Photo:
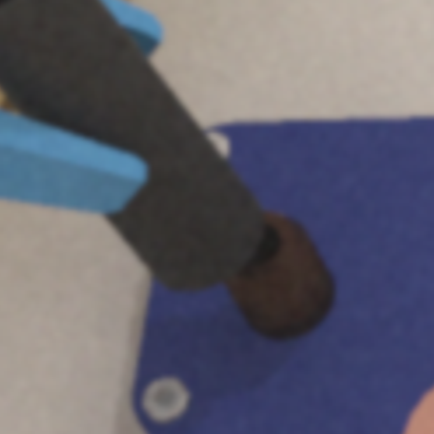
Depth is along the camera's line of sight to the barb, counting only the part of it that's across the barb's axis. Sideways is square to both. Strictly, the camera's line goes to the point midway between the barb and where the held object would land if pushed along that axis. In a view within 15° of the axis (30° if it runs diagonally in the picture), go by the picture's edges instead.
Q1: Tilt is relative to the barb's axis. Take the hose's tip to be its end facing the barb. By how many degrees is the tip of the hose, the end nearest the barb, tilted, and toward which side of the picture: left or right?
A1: 5° to the right

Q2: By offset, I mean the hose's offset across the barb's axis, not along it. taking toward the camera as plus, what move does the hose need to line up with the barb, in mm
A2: +3.1 mm

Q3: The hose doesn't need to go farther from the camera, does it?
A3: No, it doesn't.

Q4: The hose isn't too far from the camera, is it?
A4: Yes, it is.

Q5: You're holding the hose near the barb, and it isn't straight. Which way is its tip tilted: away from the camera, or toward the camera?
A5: toward

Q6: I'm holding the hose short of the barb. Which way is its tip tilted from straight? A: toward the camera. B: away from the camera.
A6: A

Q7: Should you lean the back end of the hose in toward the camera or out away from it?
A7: toward

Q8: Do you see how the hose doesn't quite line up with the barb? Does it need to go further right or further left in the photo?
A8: It needs to go further right.

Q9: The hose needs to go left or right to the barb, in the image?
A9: Right
